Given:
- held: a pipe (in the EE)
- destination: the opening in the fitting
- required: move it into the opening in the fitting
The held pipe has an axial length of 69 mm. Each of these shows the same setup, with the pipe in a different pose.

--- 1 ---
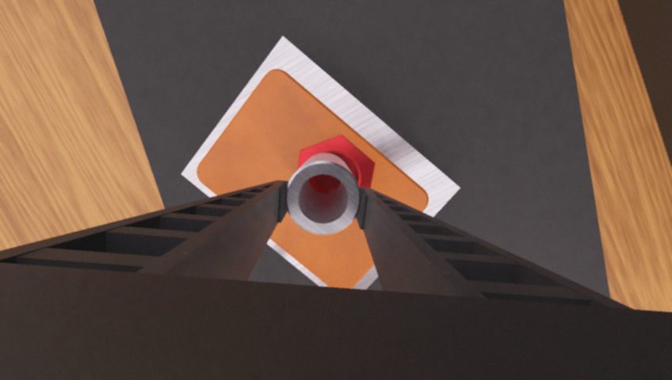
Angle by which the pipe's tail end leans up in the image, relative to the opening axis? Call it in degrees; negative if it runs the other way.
-2
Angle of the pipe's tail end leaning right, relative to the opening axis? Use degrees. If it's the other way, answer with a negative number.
5
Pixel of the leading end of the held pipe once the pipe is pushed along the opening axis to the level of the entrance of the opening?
[325, 177]

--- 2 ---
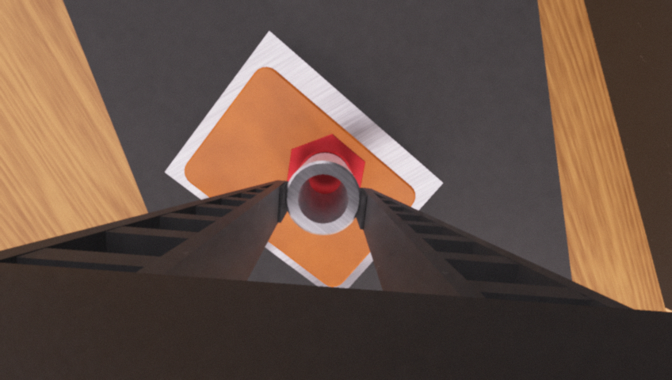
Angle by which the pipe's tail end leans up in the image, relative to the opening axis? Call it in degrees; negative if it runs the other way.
0
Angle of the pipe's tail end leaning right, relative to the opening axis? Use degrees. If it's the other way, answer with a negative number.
0
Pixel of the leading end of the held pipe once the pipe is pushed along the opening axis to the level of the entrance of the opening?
[325, 176]

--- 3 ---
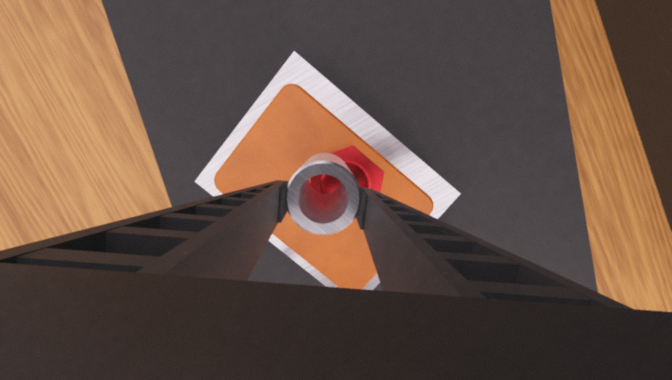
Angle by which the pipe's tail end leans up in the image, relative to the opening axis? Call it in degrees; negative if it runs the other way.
-3
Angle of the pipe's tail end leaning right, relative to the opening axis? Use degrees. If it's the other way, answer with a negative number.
3
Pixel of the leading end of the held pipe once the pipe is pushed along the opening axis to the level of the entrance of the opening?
[326, 176]

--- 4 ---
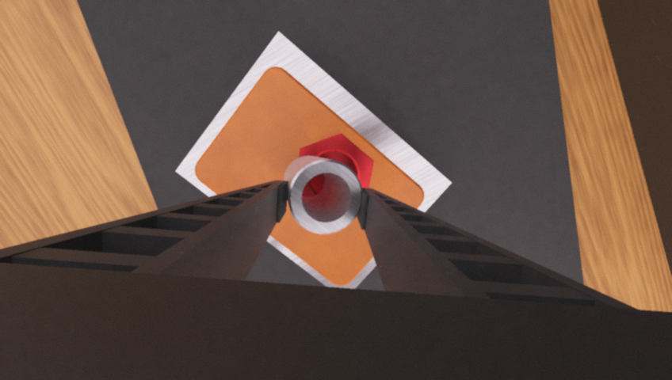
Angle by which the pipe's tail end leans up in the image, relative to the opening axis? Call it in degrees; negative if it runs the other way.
2
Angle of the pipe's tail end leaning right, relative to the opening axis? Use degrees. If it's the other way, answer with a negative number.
12
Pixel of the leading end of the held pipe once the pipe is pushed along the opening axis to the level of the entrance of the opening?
[309, 179]

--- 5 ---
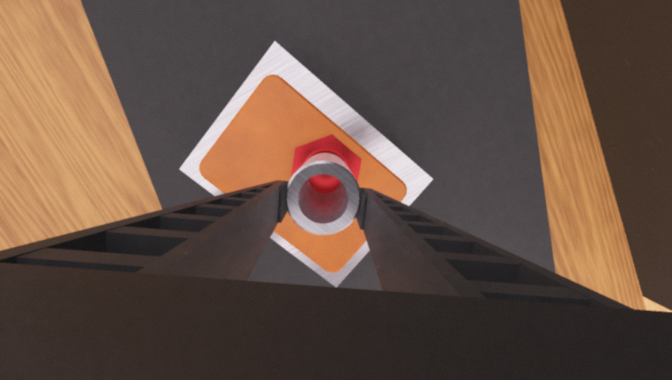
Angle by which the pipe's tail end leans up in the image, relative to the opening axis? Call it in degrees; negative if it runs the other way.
0
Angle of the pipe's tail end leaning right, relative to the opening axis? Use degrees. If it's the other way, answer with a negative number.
0
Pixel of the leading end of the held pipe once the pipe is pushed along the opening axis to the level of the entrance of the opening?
[325, 172]

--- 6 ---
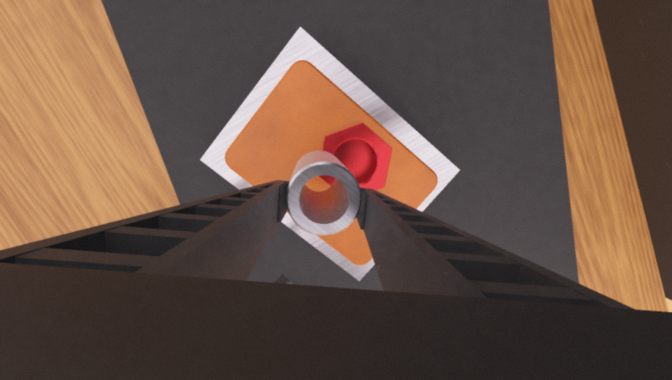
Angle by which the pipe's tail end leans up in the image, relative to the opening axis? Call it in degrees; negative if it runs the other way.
-1
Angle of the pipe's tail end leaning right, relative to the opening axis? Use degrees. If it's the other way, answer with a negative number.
3
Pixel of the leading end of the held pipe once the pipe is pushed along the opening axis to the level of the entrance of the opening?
[319, 171]

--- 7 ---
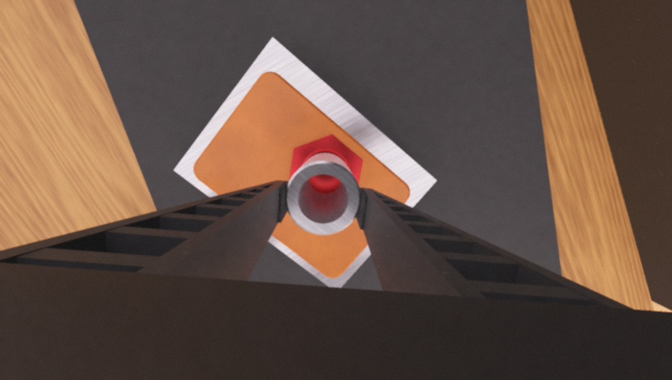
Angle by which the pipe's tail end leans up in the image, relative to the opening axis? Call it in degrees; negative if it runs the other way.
0
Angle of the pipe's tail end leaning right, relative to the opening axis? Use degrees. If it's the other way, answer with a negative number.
0
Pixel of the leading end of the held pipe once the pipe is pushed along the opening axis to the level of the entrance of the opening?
[325, 174]

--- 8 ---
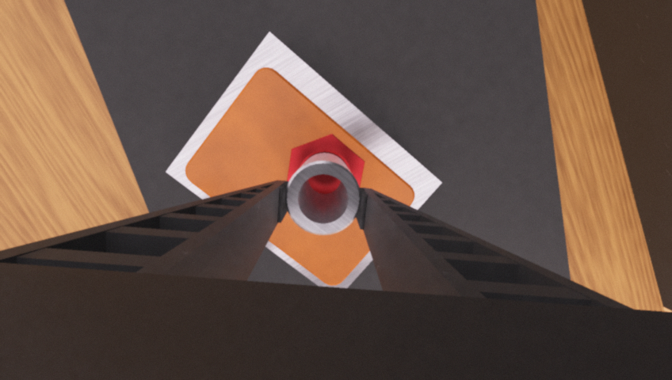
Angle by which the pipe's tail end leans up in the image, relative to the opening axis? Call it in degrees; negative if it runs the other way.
0
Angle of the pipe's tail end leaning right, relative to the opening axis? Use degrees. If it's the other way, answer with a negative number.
0
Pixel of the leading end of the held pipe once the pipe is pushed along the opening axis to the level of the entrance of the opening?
[324, 176]
